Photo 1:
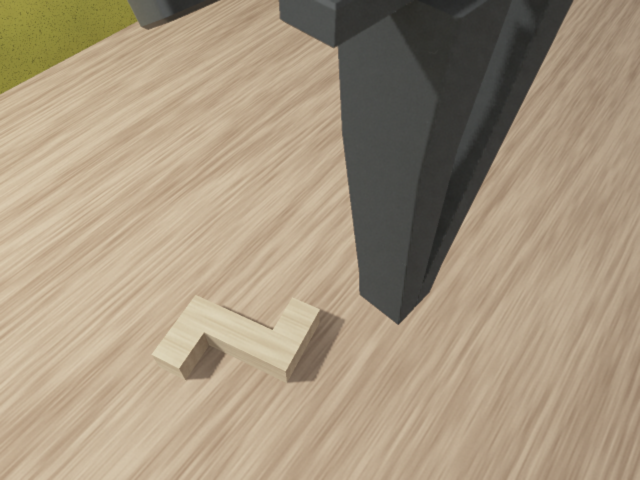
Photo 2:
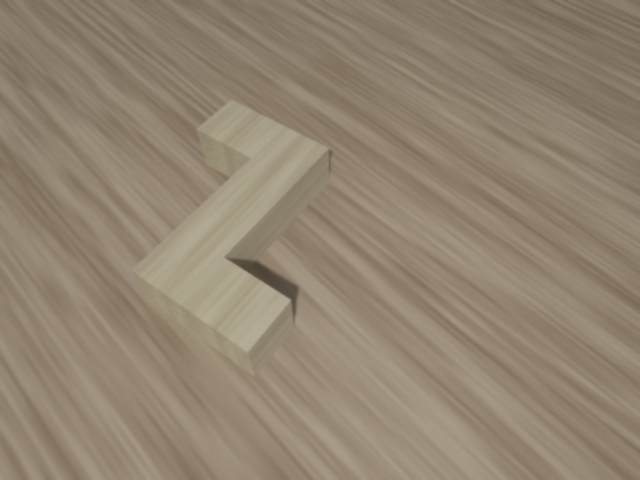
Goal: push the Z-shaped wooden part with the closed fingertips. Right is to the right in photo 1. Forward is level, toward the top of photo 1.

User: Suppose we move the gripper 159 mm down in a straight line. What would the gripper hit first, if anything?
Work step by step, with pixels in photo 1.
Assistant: Path of the gripper's tip: [394, 292] to [361, 423]
Height above the table: 183 mm to 24 mm
Nothing is in the way.
Answer: Nothing
